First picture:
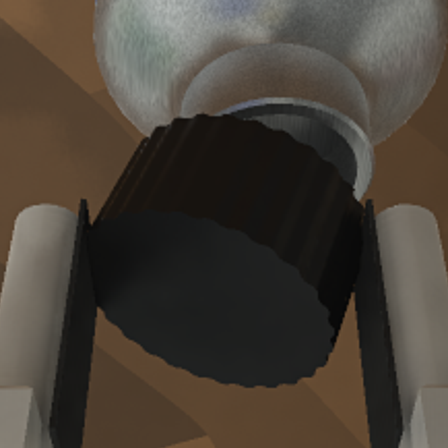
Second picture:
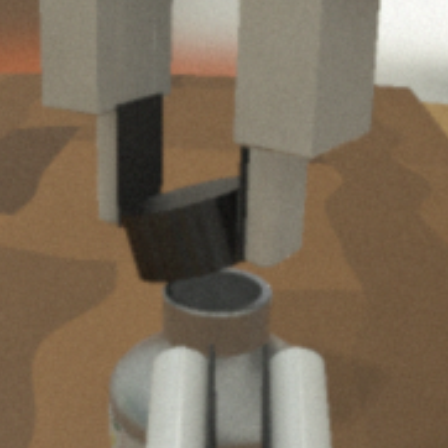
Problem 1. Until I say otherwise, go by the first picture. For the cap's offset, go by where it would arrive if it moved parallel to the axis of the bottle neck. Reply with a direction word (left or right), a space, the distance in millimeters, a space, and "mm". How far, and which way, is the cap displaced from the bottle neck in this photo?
left 4.3 mm
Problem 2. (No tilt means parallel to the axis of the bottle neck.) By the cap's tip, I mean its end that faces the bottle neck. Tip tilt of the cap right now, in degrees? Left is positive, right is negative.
-19.6°
